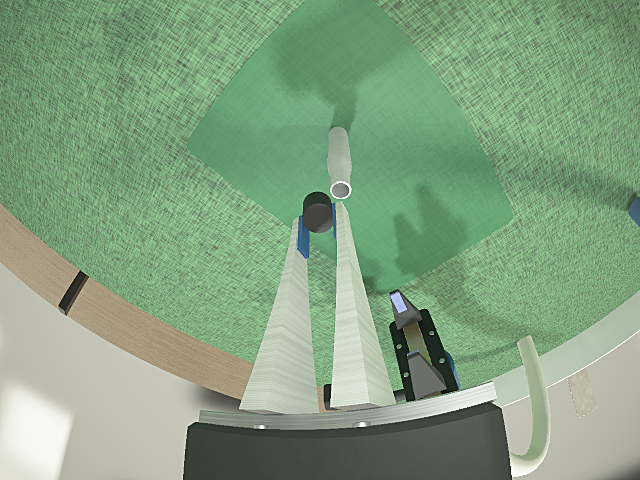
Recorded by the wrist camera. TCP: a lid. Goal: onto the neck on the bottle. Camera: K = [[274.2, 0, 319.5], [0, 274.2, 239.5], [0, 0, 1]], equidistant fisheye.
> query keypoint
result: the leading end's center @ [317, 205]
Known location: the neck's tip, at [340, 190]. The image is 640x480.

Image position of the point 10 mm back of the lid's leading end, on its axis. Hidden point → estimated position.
[318, 211]
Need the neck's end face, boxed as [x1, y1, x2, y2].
[330, 181, 351, 199]
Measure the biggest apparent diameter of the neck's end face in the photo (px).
21
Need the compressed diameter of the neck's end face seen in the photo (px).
18
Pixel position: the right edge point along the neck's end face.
[351, 190]
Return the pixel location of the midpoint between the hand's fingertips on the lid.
[320, 214]
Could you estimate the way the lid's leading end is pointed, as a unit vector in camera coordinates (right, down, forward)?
[-0.05, -0.47, 0.88]
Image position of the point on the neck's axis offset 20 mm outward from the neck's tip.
[341, 210]
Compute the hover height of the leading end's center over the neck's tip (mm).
10.3
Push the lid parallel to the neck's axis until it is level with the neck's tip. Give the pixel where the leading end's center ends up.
[318, 195]
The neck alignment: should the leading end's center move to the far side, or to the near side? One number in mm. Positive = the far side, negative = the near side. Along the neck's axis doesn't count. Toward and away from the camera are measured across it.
-3.7
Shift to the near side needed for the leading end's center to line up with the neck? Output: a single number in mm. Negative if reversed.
3.7
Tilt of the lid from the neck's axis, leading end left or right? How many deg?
5° left
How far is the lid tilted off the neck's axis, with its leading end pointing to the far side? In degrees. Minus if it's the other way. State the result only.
14
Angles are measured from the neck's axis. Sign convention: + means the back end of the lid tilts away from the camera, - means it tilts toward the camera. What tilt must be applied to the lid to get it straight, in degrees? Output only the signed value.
+14
